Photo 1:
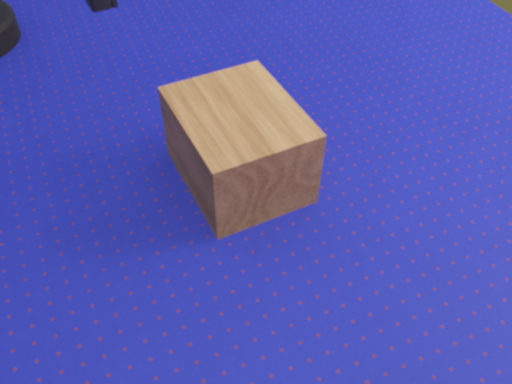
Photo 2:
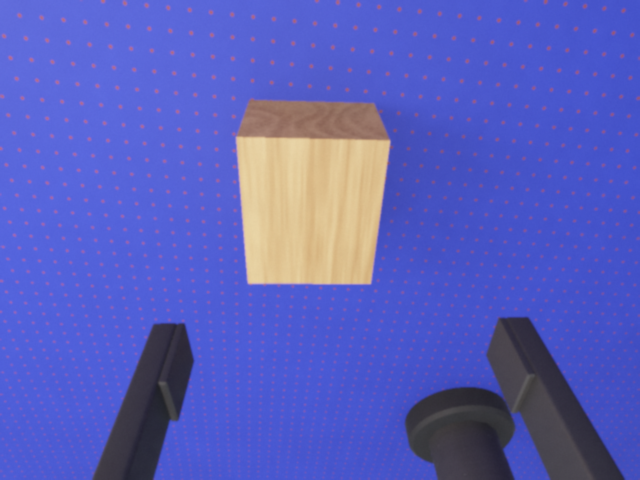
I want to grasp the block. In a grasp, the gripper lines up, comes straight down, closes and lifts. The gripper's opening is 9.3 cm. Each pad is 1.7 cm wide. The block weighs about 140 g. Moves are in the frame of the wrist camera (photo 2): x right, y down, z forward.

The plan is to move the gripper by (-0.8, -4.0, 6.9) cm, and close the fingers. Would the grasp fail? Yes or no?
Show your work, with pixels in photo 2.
Open fingertips: (218, 220) and (416, 217)
Their height above the table: 4.5 cm
Way in: clear.
The fingers overlap it by 0.4 cm from their tips.
Width at the pads: 6.2 cm
Once gripped, the pads press on it head-on.
Weight: about 140 g
Center of mass: (310, 193), 0.3 cm horizontally from the middle of where it's gripped
The pads can hold that.
Answer: No

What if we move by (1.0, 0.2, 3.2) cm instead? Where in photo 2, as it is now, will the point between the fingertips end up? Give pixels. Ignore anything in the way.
(363, 324)

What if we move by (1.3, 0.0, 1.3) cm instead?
(378, 330)

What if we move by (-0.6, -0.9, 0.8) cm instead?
(323, 306)

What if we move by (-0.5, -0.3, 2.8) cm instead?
(325, 314)

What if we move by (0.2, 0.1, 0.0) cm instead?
(348, 341)

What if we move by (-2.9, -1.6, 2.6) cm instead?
(259, 279)
